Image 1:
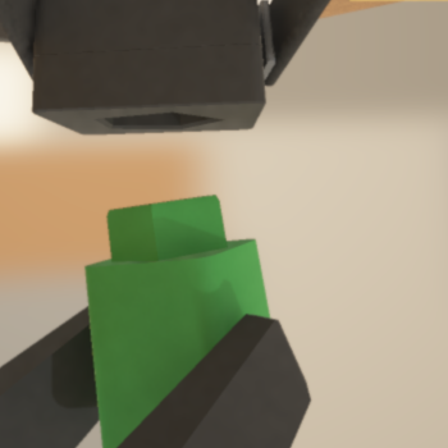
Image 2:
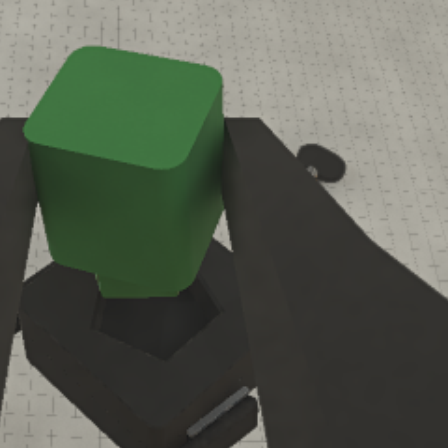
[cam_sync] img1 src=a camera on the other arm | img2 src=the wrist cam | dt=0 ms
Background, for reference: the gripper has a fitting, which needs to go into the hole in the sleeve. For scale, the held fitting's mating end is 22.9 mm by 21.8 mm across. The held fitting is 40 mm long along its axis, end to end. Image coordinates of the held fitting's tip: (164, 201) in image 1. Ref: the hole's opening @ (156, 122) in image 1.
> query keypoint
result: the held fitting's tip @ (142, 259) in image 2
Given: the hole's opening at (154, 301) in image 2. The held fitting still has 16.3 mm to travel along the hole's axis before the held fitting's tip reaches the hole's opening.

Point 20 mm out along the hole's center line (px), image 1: (159, 220)
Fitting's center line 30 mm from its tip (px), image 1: (188, 367)
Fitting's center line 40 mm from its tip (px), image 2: (124, 104)
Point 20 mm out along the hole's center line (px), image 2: (156, 245)
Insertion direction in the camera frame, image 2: [-0.01, 0.62, 0.78]
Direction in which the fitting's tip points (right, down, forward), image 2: [0.07, 0.69, 0.72]
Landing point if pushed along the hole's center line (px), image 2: (141, 303)
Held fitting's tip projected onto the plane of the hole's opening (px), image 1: (162, 120)
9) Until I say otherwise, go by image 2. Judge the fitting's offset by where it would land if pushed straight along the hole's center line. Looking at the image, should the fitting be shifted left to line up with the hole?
No
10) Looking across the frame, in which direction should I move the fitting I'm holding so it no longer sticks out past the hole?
To the right.
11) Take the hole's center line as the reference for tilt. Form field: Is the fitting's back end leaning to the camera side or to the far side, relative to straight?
The back end leans 5° to the far side.
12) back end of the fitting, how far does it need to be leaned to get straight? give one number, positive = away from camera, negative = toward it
-5°
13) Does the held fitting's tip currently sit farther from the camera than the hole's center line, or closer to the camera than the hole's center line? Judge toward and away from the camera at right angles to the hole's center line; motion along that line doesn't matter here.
Closer
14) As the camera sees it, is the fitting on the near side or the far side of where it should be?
the near side
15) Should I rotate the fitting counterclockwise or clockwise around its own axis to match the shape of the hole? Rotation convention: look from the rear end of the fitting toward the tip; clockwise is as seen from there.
Clockwise
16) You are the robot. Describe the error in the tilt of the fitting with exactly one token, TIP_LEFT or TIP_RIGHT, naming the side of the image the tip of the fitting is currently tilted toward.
TIP_RIGHT
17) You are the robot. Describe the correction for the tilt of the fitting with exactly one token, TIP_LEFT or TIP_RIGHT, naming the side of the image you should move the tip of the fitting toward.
TIP_LEFT
